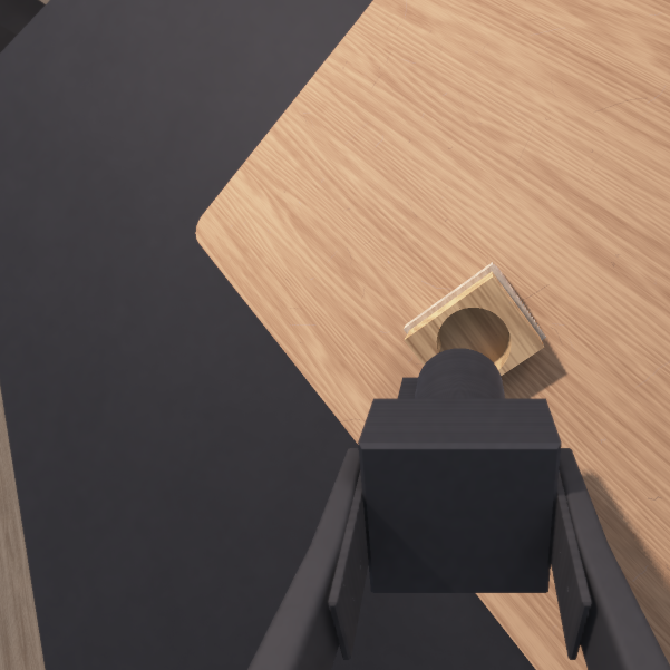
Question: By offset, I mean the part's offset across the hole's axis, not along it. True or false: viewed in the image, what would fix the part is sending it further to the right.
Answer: True
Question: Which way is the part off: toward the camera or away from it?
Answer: Away from the camera, 4.8 mm.
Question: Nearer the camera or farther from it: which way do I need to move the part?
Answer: Nearer the camera.
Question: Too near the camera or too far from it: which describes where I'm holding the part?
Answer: Too far from it.
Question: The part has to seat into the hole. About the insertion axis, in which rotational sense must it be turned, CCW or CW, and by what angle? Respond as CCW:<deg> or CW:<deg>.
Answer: CCW:36.8
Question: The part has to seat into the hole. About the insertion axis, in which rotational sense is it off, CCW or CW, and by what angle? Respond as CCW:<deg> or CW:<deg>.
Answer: CW:36.8
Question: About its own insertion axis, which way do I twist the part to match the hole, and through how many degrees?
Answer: Counterclockwise, through 36.8 degrees.
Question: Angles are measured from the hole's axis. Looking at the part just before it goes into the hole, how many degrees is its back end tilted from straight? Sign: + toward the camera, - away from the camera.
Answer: -6.3°
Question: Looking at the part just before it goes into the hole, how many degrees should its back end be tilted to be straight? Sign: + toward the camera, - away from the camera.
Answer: +6.3°
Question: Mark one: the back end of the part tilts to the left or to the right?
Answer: right
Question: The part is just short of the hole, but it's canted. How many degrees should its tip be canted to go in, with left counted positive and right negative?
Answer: -3.3°
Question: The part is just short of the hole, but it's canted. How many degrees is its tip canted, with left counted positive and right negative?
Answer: +3.3°
